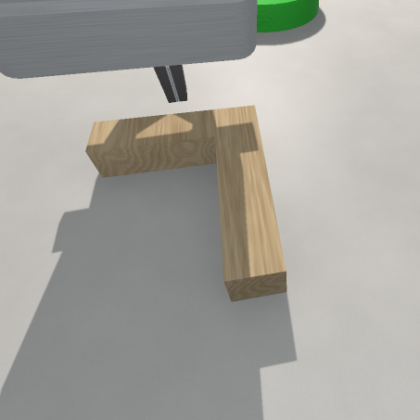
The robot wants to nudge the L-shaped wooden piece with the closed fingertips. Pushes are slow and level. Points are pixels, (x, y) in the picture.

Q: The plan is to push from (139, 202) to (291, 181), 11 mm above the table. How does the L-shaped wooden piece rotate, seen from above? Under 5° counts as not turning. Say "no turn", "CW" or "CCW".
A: CCW
